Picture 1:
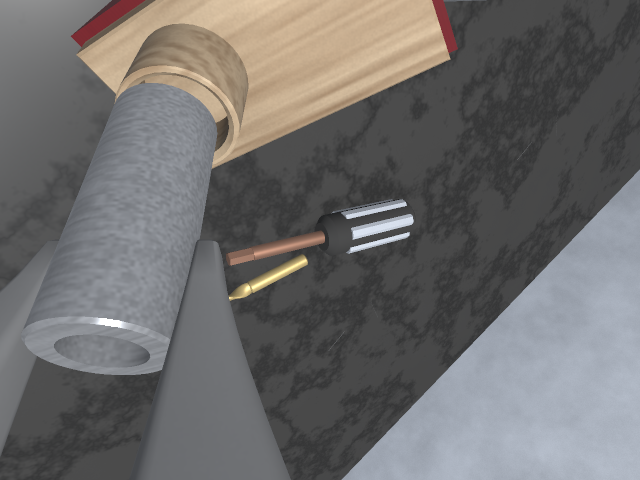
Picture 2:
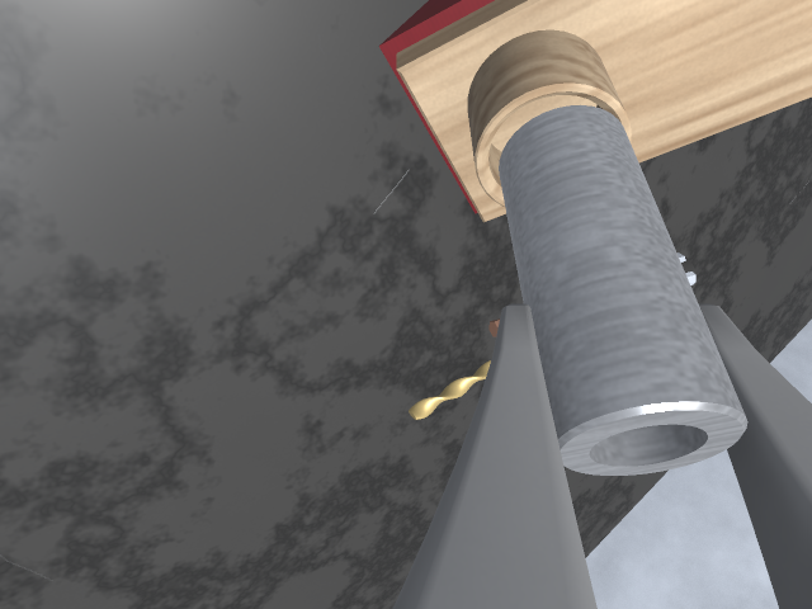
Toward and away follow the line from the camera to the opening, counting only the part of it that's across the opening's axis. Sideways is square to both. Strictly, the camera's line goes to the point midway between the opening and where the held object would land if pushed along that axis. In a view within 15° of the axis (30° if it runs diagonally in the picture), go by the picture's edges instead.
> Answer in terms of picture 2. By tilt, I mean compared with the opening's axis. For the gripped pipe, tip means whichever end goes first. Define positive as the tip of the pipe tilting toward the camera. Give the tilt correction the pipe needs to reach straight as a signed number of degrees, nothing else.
-4
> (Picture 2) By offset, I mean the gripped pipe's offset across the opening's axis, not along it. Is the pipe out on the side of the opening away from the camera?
No
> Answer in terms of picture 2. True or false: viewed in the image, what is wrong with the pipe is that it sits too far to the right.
True
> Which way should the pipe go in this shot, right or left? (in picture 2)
It should go left.
